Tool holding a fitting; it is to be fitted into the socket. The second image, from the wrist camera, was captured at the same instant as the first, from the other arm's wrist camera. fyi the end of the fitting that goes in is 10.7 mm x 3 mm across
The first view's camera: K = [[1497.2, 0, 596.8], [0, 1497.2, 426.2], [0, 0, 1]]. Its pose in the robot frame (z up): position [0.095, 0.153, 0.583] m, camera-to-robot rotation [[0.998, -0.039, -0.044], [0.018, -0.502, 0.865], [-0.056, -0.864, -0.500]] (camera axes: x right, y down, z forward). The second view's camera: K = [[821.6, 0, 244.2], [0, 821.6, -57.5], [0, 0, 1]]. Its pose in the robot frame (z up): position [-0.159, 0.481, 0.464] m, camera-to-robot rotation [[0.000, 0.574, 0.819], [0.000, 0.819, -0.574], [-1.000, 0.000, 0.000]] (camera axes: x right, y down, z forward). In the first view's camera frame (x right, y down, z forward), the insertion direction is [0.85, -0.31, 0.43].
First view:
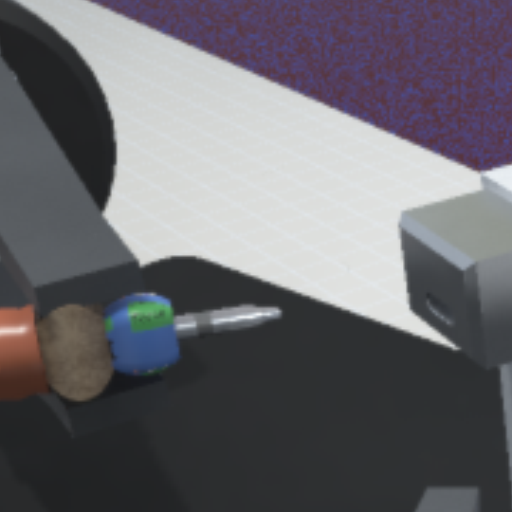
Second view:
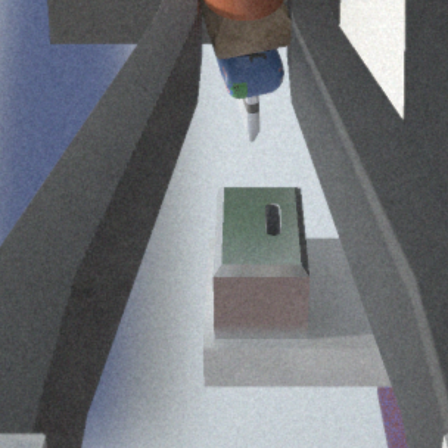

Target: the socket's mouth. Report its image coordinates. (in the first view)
(440, 309)

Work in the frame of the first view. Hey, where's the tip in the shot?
(278, 312)

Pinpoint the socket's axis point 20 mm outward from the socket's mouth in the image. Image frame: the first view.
(346, 337)

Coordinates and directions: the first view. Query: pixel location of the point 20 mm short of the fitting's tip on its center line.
(170, 329)

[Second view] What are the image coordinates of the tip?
(249, 134)

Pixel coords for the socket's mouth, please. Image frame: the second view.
(273, 219)

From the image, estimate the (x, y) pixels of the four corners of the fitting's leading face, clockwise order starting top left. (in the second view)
(244, 127), (250, 126), (255, 141), (249, 142)

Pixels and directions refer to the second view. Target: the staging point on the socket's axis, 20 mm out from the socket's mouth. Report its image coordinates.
(274, 153)

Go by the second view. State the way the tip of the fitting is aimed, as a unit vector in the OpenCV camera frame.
[0.03, 0.81, 0.58]

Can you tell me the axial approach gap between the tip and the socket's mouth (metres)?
0.0303

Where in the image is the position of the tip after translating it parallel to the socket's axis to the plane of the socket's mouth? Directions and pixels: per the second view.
(249, 237)

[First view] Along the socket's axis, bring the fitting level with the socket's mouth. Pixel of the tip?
(422, 270)

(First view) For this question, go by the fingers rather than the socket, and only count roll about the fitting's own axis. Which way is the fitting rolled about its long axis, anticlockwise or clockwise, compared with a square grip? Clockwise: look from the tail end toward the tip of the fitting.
anticlockwise

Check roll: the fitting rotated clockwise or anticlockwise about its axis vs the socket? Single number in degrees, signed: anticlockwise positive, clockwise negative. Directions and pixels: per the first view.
+14

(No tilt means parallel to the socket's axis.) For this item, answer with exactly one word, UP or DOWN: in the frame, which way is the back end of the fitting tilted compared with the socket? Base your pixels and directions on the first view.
UP

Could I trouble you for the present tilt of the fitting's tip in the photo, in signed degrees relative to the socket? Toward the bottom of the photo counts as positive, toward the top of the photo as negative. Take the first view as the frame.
+8°

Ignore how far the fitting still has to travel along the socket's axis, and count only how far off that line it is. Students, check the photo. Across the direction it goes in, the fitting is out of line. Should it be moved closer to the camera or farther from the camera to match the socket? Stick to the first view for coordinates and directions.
Closer

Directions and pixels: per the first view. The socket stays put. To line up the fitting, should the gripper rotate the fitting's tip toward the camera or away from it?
Rotate the tip 11° away from the camera.

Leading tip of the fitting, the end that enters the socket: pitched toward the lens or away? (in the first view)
Toward the lens

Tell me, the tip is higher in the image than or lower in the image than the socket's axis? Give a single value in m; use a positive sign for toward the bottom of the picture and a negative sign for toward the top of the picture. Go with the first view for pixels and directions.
-0.0082

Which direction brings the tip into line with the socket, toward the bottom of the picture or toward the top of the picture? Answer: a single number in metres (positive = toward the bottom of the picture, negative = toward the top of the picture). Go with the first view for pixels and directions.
+0.0082

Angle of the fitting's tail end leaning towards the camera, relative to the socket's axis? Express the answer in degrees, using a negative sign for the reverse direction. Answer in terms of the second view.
+13

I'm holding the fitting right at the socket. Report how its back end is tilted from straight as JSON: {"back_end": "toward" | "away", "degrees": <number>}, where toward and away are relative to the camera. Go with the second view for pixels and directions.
{"back_end": "toward", "degrees": 13}

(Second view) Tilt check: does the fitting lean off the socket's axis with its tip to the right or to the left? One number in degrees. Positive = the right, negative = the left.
+2

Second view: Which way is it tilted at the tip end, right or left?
right
